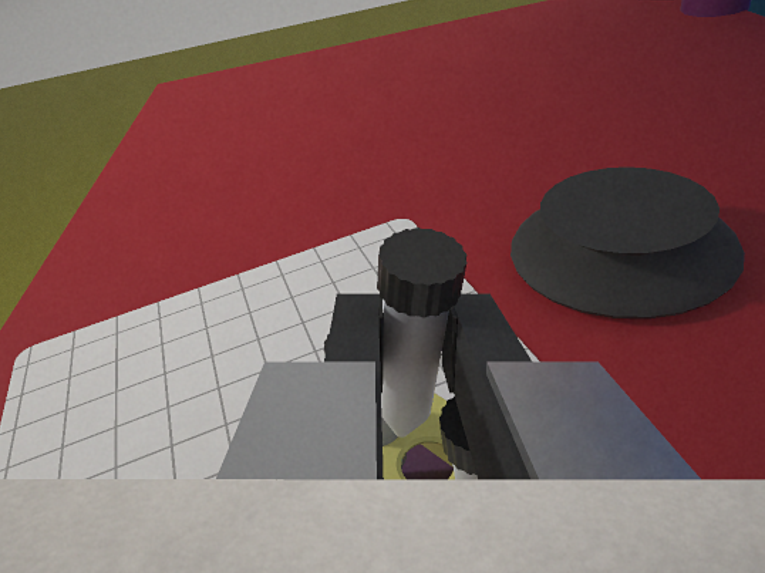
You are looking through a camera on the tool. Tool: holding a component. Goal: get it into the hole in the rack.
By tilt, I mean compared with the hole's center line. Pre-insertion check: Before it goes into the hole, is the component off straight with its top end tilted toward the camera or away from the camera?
Its top end is tilted 7° toward the camera.
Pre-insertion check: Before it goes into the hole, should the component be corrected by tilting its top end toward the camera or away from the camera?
Its top end should be tilted 7° away from the camera.
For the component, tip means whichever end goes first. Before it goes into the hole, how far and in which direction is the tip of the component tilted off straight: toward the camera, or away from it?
7° away from the camera
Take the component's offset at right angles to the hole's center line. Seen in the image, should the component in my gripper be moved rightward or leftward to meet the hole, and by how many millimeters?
Rightward, 6.6 mm
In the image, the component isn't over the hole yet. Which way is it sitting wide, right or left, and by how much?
Left, 6.6 mm
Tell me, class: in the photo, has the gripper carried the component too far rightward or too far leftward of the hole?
It has carried it too far leftward.
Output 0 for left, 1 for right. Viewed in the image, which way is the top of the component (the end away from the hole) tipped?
1
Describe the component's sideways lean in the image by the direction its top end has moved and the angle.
Right, 11°
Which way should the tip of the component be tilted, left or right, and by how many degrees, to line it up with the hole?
Right, 11 degrees
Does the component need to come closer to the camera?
Yes.
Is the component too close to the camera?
No.
